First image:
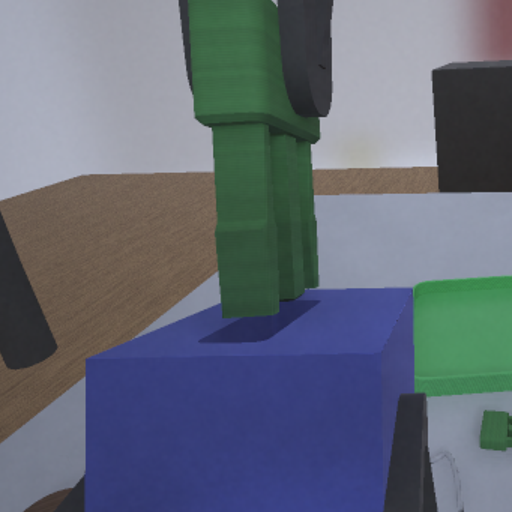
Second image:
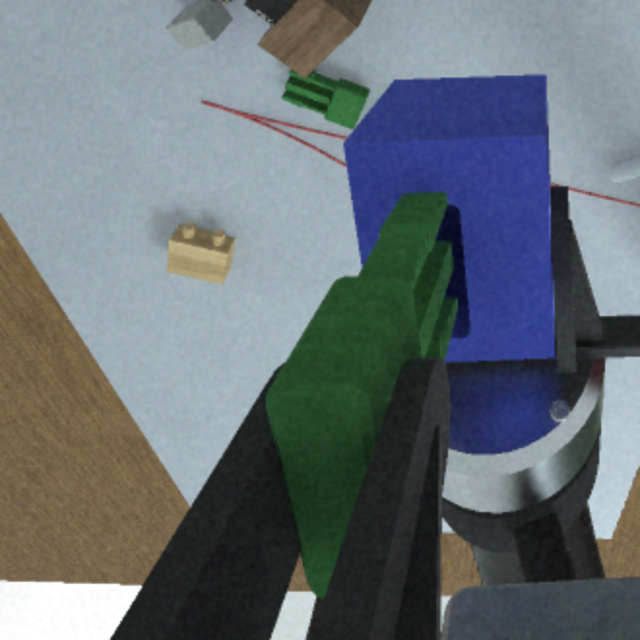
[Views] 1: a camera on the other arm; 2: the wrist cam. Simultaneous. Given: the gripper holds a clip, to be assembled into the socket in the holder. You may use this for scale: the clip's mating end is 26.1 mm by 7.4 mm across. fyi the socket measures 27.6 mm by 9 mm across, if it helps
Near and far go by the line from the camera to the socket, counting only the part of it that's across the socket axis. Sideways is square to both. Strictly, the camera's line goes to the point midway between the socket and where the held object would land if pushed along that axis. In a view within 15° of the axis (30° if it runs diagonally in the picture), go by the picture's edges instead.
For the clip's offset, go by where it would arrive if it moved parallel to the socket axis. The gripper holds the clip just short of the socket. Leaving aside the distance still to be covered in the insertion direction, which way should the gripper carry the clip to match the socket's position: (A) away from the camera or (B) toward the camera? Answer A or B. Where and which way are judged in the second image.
A
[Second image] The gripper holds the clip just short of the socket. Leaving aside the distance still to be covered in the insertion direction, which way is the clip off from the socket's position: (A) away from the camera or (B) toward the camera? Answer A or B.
B
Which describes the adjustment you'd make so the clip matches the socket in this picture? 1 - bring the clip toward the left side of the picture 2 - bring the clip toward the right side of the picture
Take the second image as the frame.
2
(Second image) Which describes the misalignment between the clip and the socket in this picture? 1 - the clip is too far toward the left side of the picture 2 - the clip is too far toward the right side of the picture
1
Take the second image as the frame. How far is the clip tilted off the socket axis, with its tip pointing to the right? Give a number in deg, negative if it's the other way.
2
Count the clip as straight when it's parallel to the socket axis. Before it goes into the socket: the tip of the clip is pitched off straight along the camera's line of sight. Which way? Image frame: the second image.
Toward the lens
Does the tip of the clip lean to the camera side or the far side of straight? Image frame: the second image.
It leans to the camera side, by 2°.
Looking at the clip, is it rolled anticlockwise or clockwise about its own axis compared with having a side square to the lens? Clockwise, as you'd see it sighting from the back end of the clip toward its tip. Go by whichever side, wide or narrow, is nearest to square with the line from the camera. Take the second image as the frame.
anticlockwise
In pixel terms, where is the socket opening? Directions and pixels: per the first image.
x=270, y=317
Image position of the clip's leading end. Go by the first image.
x=277, y=299
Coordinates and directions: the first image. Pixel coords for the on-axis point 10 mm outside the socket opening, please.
x=269, y=252
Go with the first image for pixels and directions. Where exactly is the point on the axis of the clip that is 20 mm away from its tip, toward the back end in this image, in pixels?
x=270, y=178
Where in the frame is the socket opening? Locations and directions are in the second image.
x=440, y=274
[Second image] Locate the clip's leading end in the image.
x=431, y=253
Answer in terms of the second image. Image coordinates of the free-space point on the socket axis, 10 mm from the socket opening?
x=430, y=310
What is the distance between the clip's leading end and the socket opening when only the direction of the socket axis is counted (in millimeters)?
1.7
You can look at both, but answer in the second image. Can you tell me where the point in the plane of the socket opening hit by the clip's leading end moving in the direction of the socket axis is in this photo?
x=433, y=247
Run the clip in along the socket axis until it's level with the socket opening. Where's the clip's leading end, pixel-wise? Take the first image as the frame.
x=277, y=310
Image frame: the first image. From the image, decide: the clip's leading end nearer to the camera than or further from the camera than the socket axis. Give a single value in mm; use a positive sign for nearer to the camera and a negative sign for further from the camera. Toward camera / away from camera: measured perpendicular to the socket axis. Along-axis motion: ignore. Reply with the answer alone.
-5.4
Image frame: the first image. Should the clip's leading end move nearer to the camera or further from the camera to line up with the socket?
nearer
